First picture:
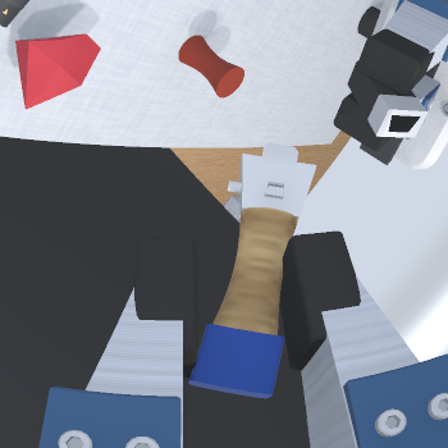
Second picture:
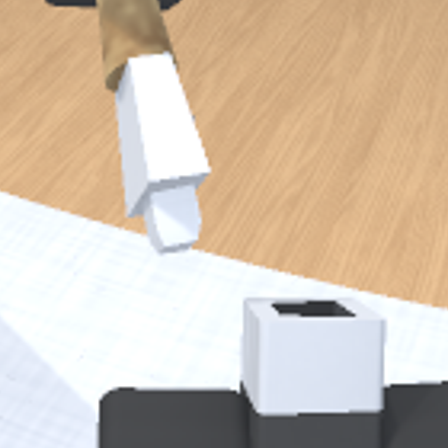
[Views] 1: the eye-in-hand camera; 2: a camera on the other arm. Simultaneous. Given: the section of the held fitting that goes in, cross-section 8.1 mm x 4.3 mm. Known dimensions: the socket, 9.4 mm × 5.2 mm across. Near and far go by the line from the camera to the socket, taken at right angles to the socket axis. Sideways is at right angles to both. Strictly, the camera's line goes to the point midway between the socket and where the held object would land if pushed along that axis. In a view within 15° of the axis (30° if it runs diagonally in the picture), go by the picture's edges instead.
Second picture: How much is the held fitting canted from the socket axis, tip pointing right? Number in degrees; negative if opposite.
14
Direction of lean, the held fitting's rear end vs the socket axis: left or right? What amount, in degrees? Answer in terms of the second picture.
14° left
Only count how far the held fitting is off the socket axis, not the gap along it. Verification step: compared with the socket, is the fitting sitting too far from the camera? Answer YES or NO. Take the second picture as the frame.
YES
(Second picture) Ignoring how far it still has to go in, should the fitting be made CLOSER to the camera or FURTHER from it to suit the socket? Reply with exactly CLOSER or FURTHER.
CLOSER
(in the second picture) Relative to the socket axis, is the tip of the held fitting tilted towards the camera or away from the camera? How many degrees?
13° towards
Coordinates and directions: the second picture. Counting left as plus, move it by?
-11.4 mm
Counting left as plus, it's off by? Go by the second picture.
11.4 mm
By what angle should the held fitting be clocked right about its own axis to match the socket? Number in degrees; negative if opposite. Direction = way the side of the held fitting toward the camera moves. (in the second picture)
-9
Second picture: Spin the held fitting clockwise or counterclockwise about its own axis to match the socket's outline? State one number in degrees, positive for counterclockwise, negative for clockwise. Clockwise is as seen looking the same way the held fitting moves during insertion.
-9
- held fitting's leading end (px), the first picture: (280, 148)
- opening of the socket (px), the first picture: (402, 124)
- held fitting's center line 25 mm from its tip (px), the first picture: (264, 241)
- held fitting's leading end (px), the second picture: (176, 248)
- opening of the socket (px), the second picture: (310, 308)
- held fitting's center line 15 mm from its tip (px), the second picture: (148, 110)
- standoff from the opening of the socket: 1.8 mm
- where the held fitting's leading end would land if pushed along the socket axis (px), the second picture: (176, 265)
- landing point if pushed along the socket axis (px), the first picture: (279, 143)
